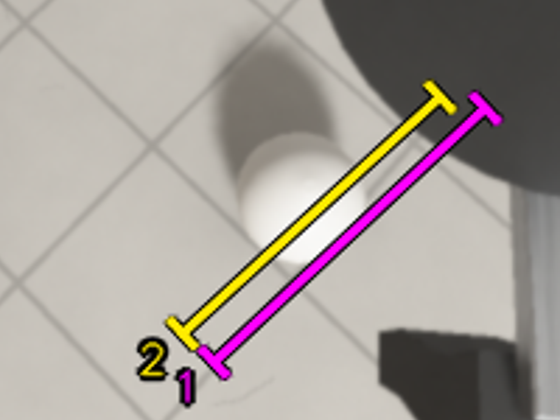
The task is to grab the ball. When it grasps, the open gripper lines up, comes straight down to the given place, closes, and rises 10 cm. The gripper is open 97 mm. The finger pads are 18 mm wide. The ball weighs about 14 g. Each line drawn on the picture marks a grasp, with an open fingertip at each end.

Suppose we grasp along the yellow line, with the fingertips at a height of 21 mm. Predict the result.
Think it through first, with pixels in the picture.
Open fingertips: (182, 333) and (440, 97)
Way in: clear.
The fingers overlap it by 14 mm from their tips.
Width at the pads: 33 mm
Once gripped, the pads press on it about 10° from head-on.
Weight: about 14 g
Center of mass: (300, 196), 6 mm horizontally from the middle of where it's gripped
The pads can hold that.
Answer: It's held firmly, and lifts cleanly.
